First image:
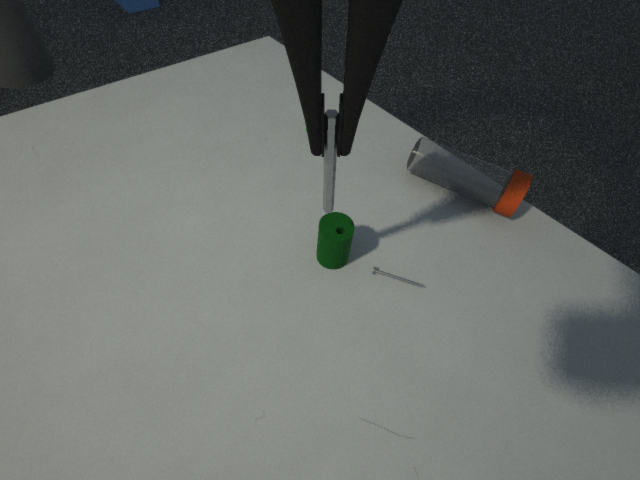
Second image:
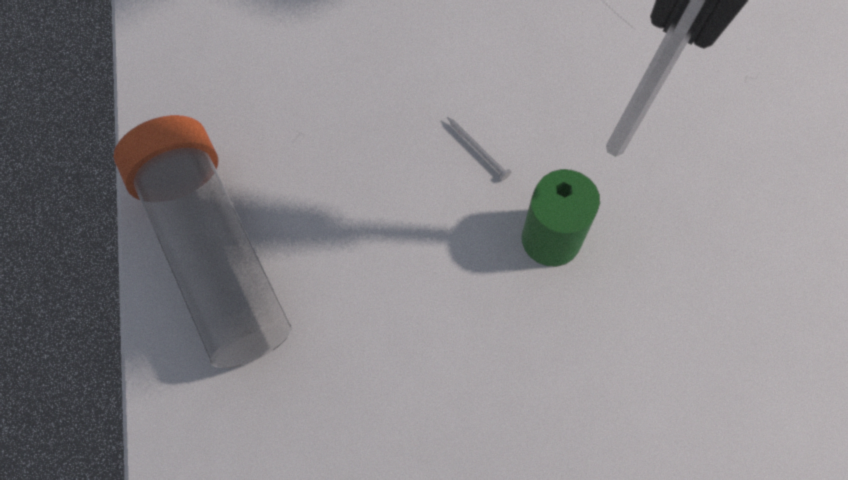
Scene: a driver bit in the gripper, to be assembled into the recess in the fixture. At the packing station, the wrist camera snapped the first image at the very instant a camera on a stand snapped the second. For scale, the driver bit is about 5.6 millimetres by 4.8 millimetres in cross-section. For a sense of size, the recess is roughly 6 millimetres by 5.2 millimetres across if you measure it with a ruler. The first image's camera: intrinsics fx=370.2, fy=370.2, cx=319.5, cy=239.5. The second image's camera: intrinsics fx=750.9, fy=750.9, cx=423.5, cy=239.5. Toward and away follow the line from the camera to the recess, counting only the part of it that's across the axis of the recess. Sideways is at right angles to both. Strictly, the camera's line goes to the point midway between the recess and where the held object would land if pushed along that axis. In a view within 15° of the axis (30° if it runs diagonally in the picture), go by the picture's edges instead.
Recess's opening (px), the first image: (340, 230)
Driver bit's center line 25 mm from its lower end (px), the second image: (645, 93)
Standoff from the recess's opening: 24.2 mm
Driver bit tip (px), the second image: (614, 150)
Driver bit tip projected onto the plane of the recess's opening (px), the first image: (325, 237)

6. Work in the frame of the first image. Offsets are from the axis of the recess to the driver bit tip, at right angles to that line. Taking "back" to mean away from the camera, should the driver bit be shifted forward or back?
back

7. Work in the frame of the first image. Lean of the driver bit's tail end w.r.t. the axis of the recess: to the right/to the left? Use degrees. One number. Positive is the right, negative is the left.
-2.0

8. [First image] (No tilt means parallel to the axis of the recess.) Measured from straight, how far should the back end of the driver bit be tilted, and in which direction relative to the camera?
10.2°, away from the camera

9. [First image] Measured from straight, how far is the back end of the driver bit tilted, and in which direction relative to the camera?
10.2°, toward the camera
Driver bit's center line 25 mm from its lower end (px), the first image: (329, 180)
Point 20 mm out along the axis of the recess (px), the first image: (343, 207)
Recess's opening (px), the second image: (564, 189)
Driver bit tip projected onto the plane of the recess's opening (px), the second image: (597, 187)
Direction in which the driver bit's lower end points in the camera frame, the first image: [0.00, 0.47, 0.88]
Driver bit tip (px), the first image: (328, 209)

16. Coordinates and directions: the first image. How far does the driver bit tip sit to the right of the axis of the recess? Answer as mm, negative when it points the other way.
-8.3
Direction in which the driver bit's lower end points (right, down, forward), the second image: [-0.12, 0.50, 0.86]
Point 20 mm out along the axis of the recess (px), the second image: (574, 159)

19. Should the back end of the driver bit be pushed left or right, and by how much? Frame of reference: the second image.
Left, 4.3°

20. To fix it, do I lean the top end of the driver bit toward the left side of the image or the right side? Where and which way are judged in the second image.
Left side
